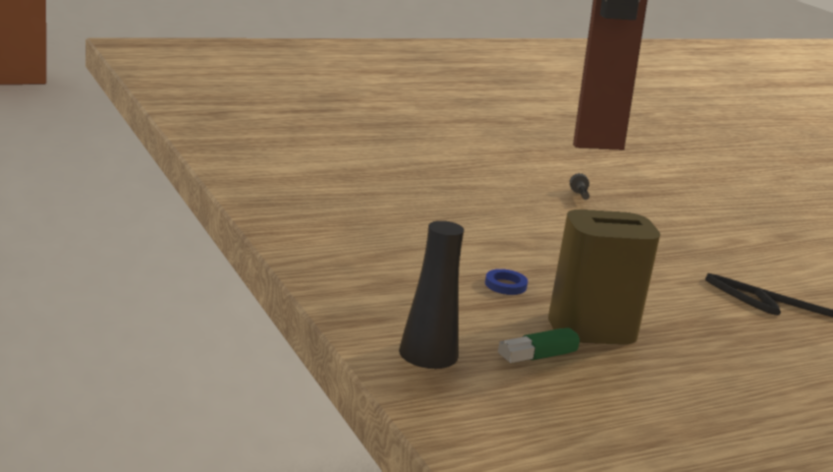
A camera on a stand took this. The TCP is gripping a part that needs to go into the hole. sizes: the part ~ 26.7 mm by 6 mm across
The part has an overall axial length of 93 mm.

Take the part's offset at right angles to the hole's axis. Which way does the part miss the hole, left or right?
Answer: left
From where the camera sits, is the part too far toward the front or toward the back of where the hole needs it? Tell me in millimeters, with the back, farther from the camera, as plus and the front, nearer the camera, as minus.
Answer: -6.7 mm
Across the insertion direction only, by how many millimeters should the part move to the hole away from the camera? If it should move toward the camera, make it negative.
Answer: +6.7 mm
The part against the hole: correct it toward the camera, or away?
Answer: away
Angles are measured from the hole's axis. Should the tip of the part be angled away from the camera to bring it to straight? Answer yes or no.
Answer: yes
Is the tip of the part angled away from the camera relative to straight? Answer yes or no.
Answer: no
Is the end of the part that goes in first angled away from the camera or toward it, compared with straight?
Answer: toward
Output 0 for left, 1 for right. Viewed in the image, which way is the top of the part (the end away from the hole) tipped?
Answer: 0
